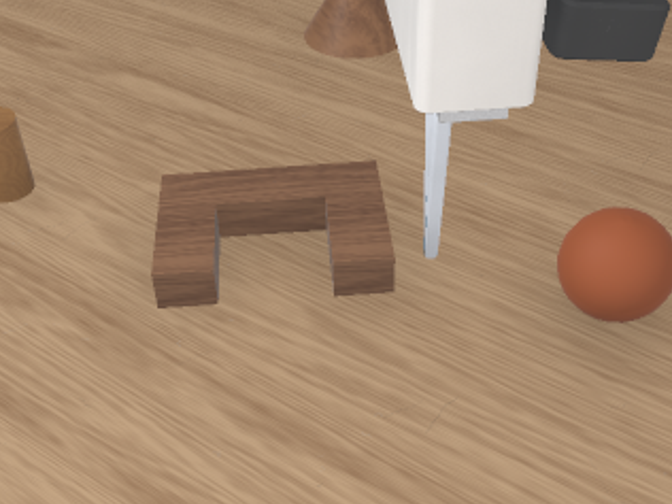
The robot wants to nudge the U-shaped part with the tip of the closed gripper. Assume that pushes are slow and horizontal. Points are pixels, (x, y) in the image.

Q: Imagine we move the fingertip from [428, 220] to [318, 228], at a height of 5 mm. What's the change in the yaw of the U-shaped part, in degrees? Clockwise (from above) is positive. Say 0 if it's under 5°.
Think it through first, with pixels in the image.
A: In the image, it goes mostly left.
The center of mass is at [272, 222]. Projected to the push's height, it's at [272, 231].
The push's line passes through the center of mass.
Pushing left, through the center of mass, slides it with almost no turn.
Answer: 0
